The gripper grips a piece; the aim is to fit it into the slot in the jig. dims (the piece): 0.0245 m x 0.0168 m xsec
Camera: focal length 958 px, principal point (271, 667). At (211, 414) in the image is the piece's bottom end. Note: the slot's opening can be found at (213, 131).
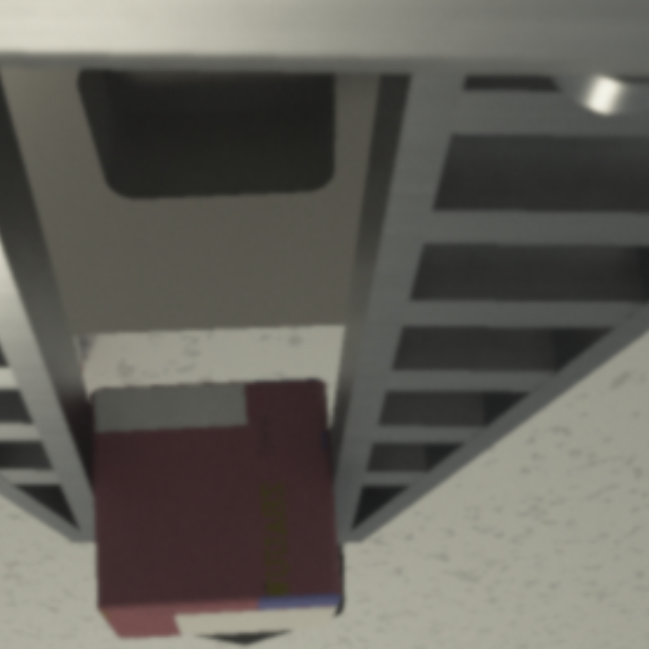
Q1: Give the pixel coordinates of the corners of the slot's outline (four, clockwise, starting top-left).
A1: (69, 60), (337, 47), (334, 191), (110, 200)

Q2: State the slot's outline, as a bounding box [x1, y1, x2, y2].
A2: [69, 47, 337, 200]

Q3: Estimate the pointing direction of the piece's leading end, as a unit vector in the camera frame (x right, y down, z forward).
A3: [-0.06, -0.99, 0.15]

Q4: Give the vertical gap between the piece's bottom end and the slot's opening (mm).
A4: 36 mm

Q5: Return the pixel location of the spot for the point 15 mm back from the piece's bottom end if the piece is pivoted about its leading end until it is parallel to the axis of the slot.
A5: (210, 542)

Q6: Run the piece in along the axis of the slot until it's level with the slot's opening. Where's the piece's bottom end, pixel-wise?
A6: (213, 140)

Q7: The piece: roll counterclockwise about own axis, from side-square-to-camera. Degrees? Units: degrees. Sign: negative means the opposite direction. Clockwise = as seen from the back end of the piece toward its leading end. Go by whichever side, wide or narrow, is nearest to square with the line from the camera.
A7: 1

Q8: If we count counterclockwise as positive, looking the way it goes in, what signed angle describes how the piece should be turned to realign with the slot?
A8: 4°

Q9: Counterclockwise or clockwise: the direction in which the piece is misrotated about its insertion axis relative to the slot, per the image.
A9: clockwise

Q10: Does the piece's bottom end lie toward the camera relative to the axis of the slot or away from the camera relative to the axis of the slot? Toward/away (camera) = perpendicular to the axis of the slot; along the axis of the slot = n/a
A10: Away

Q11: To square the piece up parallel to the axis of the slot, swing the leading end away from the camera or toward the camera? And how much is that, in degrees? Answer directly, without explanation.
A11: Away, 5 deg

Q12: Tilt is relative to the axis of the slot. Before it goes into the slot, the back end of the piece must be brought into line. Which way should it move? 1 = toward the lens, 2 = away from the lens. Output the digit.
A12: 1

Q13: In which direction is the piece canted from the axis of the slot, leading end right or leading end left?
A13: Left

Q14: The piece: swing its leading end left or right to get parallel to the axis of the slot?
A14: Right
